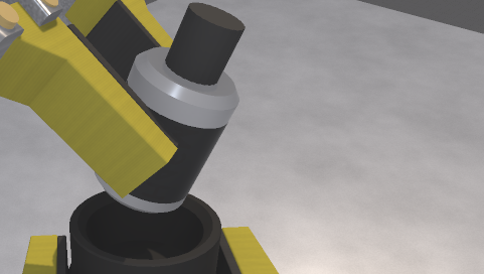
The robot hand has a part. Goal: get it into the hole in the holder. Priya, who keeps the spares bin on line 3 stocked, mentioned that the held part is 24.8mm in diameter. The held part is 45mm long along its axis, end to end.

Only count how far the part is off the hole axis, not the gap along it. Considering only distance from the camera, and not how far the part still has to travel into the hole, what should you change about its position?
Move it closer to the camera
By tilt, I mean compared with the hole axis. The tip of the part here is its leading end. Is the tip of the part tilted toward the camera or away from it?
away
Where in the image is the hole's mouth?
[144, 220]
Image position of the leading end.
[136, 185]
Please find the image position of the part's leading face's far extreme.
[139, 164]
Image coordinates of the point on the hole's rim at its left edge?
[85, 218]
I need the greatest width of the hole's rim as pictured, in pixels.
118 px
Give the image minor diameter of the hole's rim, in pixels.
63 px
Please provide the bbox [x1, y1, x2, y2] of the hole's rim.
[85, 191, 204, 254]
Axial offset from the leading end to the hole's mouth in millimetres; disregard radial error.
5.1 mm
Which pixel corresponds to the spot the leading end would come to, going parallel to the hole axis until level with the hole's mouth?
[136, 202]
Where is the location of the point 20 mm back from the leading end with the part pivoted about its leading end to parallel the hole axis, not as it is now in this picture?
[138, 111]
